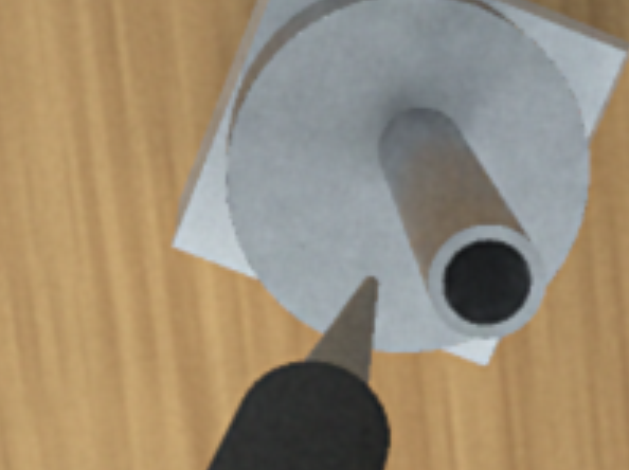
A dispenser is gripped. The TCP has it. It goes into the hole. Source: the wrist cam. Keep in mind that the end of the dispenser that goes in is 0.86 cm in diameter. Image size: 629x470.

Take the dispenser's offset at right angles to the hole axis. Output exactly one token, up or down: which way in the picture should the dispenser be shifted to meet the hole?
down

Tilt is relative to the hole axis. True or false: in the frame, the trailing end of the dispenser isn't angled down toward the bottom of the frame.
False

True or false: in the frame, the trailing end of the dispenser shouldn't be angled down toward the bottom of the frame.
True

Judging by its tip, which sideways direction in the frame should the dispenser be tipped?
Left

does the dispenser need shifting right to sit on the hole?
yes

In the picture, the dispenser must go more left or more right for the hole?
More right

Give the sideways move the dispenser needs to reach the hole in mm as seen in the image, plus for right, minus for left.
+13 mm
